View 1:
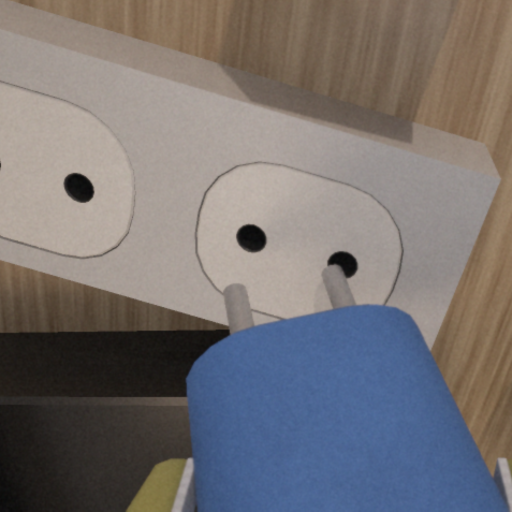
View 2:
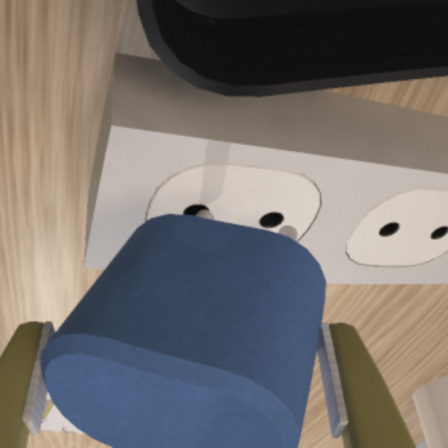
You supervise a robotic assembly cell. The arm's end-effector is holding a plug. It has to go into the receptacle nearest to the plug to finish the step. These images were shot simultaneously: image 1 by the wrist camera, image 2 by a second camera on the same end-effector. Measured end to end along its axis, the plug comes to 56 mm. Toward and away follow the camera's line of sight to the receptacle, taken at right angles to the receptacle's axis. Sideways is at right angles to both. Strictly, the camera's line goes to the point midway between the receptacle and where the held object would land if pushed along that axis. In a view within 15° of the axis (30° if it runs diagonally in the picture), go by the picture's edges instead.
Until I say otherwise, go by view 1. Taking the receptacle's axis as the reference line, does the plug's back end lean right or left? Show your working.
Tip at (283,280)
30 mm back along its center line: (322,413)
If it were straight, that would be at (236,376)
The difference has a component of 96.0 px right
At about 6.63 px/mm, that's 96.0 / 6.63 = 14.5 mm
Its back end leans asin(14.5 / 30) = 29° that way, so its tip points left
Final answer: right

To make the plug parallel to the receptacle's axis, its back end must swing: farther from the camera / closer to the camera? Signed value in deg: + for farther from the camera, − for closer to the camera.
-7

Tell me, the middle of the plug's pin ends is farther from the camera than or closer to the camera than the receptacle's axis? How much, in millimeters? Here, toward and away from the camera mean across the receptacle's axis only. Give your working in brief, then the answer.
View 1: tip at (283,280), receptacle at (297,251)
View 2: tip at (246,224), receptacle at (234,216)
Let g be the gap along the axis, d the offset away from view 1's camera, and s the offset to the right in view 1
s ≈ 0.1 mm
In view 1 it looks 6.0 mm out along the axis: 0.47 g + 0.88 d = 6.0
In view 2 it looks 2.3 mm out along the axis: 0.77 g - 0.51 d - 0.38 s = 2.3
Solving: g = 5.6 mm, d = 3.8 mm
Final answer: 3.8 mm farther

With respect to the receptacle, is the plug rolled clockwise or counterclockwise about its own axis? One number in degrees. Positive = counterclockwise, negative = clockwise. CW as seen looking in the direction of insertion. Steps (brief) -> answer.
Across its tip, its midline runs from (223,291) to (341,269)
Matched to the receptacle, that would run from (223,280) to (339,280)
So it's rolled about 15° counterclockwise
Final answer: 15

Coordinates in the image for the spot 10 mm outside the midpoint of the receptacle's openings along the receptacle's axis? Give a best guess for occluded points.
(286,274)

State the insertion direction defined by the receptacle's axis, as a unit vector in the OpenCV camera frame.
[0.10, -0.42, 0.90]

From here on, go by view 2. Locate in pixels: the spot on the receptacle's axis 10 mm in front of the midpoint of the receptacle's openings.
(241,250)

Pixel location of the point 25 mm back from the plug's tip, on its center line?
(216,292)

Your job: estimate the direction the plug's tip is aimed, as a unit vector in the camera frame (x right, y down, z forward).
[0.30, -0.36, 0.88]

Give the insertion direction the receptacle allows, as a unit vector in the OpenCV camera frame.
[-0.10, -0.66, 0.75]

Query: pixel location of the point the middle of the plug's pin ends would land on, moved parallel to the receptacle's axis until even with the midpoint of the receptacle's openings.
(242,206)

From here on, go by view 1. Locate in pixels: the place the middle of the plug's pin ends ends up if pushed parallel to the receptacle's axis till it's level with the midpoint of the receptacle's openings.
(290,267)

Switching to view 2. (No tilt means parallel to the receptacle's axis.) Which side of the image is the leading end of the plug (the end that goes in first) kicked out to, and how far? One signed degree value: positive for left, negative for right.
-19°

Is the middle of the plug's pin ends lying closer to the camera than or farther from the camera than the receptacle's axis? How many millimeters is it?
3.2 mm closer
